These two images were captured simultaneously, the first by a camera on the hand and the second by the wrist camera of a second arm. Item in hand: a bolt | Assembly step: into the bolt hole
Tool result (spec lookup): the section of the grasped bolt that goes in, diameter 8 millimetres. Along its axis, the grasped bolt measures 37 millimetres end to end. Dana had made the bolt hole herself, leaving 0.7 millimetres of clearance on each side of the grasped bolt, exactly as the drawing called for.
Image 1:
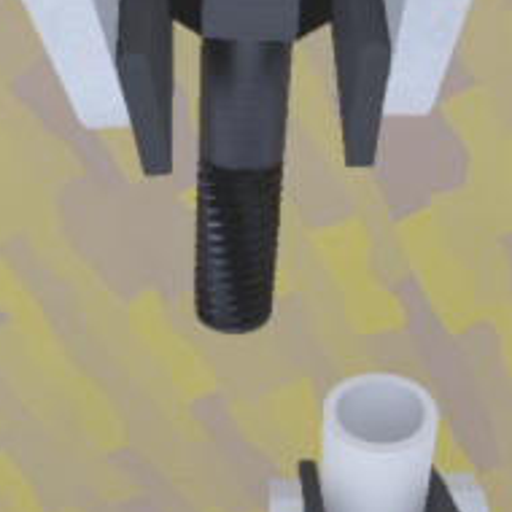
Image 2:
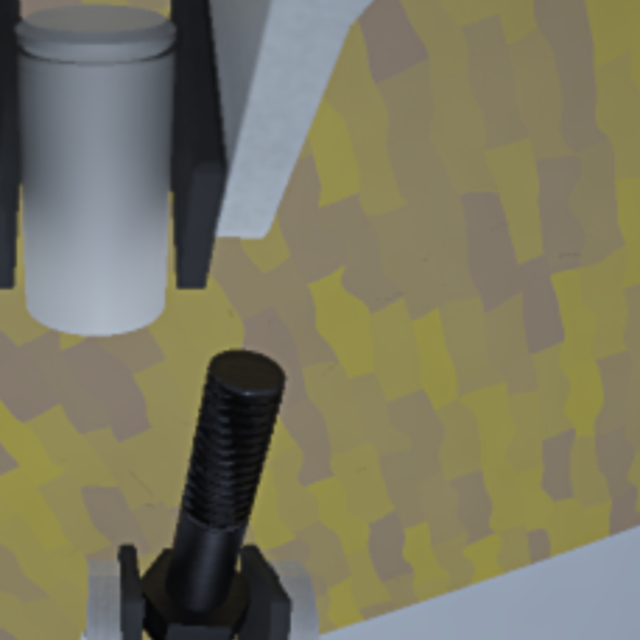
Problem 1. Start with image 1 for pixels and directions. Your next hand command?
Swing the bolt's tail end 5 degrees to the left, pivoting on its leading end. Shift the bolt 15.0 mm to the right and 3.8 mm nearer to the camera. Then slide it straight in.
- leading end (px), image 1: (233, 311)
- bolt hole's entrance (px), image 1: (380, 411)
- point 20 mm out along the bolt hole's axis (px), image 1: (391, 249)
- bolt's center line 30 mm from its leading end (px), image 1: (247, 23)
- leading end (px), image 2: (248, 369)
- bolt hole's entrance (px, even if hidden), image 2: (95, 300)
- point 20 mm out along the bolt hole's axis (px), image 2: (95, 477)
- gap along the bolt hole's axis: 10.1 mm
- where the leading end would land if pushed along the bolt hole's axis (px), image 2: (257, 278)
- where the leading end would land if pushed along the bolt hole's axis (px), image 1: (238, 386)

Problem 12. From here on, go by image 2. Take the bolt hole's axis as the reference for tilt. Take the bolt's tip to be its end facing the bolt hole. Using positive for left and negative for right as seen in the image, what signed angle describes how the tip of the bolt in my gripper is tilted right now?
-5°

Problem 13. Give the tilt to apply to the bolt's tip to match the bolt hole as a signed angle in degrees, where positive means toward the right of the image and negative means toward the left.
-5°
